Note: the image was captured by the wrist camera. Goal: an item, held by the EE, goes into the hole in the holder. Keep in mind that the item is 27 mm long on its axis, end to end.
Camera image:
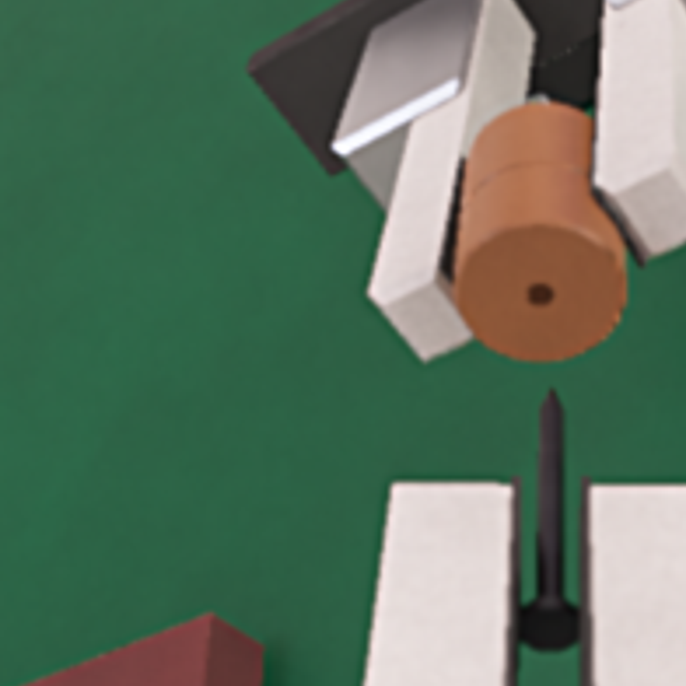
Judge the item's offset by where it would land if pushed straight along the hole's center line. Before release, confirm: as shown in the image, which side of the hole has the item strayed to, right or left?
Right
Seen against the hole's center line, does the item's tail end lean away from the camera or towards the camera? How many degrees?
0.0°
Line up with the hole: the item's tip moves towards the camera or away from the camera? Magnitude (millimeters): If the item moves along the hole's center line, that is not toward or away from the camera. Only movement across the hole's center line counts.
Away, 1.3 mm
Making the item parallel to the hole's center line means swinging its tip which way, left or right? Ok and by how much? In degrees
Left, 0.1°
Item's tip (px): (552,388)
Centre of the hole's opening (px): (540,295)
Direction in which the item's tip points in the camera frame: [0.02, -0.61, 0.79]
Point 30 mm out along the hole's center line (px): (535,515)
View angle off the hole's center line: 34.2°
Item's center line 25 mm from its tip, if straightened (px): (550,607)
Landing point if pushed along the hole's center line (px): (552,283)
